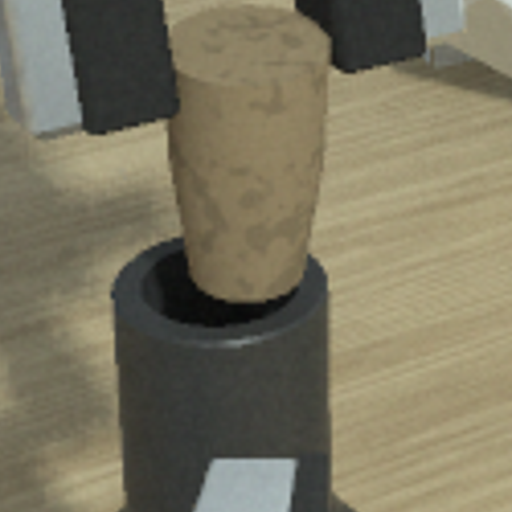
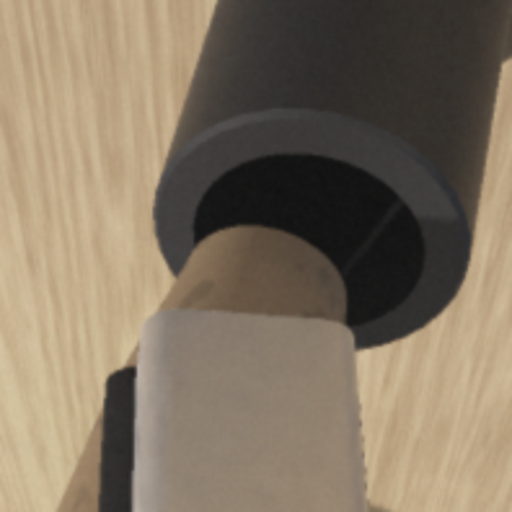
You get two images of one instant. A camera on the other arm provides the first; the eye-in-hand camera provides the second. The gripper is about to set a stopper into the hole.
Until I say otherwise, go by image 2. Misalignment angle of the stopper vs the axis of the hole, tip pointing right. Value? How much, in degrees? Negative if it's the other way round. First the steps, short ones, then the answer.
Tip at [266, 289]
10 mm back along its center line: [229, 400]
If it were straight, that would be at [237, 402]
The difference has a component of 8.5 px left
At about 14.9 px/mm, that's 8.5 / 14.9 = 0.6 mm
Its tail end leans asin(0.6 / 10) = 3° that way, so its tip points right
Final answer: 3
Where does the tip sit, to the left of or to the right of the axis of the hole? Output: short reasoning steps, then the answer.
Tip at [266, 289], hole at [307, 248]
Gap along the axis ≈ 2.4 mm
Pushed straight in, it lands at [272, 264]
Its miss has a component of 29.5 px left
Scale that way ≈ 14.18 px/mm
Offset = 29.5 / 14.18 = 2.1 mm
Final answer: left
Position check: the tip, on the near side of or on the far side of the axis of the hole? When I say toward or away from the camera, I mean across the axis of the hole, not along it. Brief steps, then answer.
Image 2: tip at [266, 289], hole at [307, 248]
Image 1: tip at [247, 269], hole at [220, 283]
Let g be the gap along the axis, d the offset away from image 2's camera, and s the offset to the right in image 2
s ≈ -2.1 mm
In image 2 it looks 3.3 mm out along the axis: 0.72 g + 0.69 d + 0.01 s = 3.3
In image 1 it looks 2.8 mm across the axis (right is positive): 0.95 d - 0.31 s = 2.8
Solving: g = 2.4 mm, d = 2.3 mm
Final answer: far side
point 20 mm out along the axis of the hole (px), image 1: [213, 111]
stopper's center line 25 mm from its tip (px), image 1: [246, 56]
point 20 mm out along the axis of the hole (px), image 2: [249, 486]
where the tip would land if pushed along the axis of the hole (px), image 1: [248, 288]
